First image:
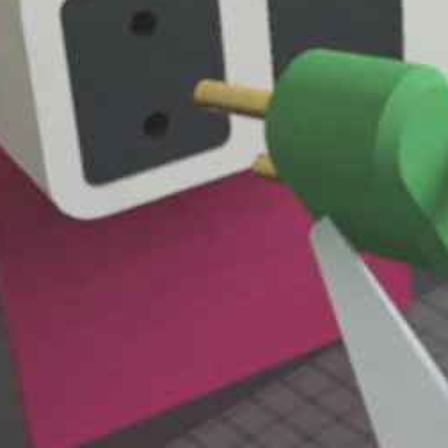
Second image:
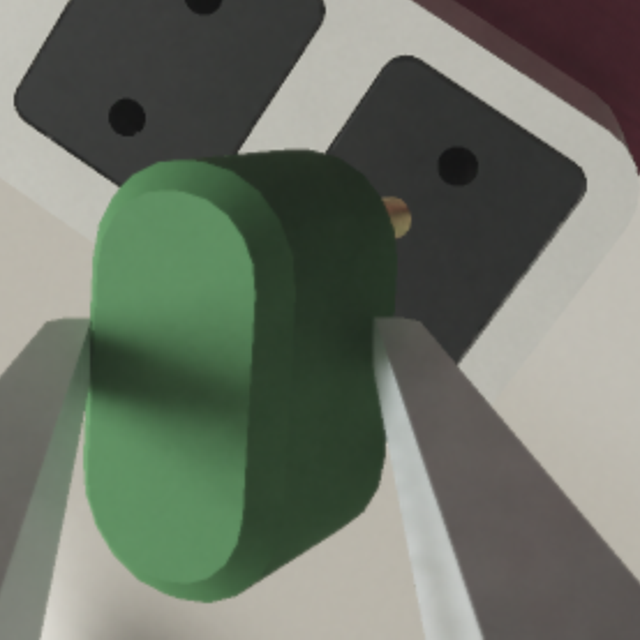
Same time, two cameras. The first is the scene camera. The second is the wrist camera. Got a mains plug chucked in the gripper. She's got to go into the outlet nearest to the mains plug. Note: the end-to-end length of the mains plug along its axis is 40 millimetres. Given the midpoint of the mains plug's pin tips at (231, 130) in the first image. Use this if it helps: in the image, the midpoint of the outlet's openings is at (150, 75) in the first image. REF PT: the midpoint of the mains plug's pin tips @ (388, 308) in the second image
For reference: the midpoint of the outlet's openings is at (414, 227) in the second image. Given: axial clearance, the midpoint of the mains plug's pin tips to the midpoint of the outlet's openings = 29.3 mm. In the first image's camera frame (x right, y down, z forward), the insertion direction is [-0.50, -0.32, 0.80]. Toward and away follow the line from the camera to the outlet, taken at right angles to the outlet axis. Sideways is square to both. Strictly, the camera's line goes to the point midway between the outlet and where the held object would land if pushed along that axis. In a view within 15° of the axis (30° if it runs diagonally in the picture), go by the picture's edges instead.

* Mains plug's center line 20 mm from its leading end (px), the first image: (336, 152)
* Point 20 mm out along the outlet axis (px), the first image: (204, 115)
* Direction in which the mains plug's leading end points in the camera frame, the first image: [-0.77, -0.13, 0.63]
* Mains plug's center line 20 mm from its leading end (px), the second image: (292, 342)
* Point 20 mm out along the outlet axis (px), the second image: (400, 274)
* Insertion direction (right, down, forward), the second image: [0.21, -0.16, 0.96]
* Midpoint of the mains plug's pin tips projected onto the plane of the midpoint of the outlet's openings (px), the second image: (410, 233)
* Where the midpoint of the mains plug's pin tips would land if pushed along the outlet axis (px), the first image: (149, 70)
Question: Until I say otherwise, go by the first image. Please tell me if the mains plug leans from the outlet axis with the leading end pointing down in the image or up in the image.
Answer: Down
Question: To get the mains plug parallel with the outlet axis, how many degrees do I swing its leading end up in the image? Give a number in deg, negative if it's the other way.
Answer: 19
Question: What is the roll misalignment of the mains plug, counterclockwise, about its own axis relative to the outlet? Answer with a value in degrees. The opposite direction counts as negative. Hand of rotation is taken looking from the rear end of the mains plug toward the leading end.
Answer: 32
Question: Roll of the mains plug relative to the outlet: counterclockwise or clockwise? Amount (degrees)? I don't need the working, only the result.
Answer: Counterclockwise, 32 degrees
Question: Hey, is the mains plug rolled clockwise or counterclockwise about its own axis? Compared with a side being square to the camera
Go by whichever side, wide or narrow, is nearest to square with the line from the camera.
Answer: Clockwise
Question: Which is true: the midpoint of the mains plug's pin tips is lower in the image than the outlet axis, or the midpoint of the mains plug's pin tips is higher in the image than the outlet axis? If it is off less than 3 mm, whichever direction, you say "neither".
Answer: neither
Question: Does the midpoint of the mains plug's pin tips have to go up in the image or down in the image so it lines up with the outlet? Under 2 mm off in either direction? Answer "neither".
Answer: neither
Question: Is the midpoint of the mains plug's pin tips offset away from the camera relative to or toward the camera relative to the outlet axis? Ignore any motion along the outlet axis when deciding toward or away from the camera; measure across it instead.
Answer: Toward
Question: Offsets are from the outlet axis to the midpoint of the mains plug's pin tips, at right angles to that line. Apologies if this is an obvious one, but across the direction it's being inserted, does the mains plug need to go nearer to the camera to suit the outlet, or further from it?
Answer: further
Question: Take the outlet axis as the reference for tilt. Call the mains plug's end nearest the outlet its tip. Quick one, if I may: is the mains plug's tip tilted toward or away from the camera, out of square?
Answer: Toward
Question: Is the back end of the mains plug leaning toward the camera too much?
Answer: No
